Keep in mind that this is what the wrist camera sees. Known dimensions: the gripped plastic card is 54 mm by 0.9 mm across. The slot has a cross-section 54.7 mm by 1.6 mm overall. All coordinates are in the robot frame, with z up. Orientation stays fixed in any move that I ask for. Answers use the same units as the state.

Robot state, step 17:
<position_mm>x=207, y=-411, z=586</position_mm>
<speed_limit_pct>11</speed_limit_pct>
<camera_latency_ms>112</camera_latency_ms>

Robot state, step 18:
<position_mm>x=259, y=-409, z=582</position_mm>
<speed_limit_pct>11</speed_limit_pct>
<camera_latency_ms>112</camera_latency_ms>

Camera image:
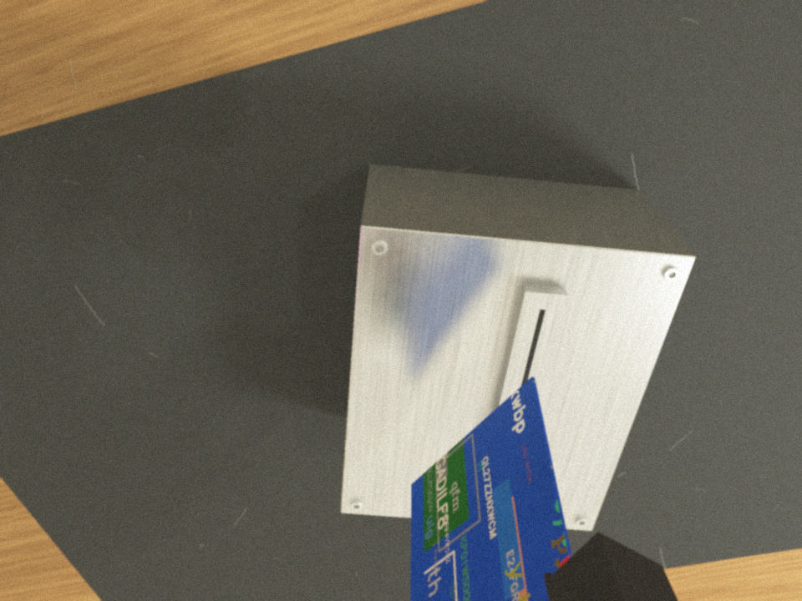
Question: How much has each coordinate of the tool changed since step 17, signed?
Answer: x=52, y=2, z=-4
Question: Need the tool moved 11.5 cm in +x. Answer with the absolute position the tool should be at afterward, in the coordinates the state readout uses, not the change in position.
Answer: x=374, y=-409, z=582
